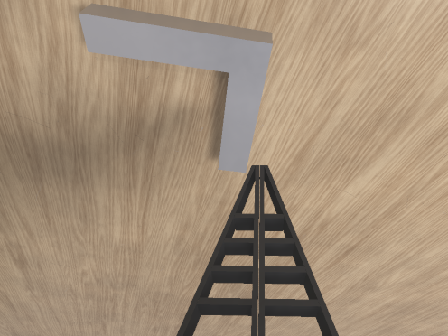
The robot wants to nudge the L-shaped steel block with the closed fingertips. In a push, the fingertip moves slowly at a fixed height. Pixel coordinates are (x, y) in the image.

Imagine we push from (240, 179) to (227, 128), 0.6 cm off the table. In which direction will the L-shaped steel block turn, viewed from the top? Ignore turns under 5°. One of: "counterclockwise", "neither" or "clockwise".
neither

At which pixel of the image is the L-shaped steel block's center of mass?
(211, 84)

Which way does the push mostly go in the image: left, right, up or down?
up
